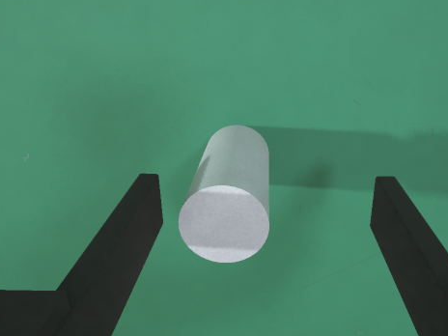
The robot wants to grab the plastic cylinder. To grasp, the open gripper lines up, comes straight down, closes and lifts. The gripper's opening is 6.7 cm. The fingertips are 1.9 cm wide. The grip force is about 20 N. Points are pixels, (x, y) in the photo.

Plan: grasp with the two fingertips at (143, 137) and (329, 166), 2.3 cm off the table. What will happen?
It's held firmly, and lifts cleanly.
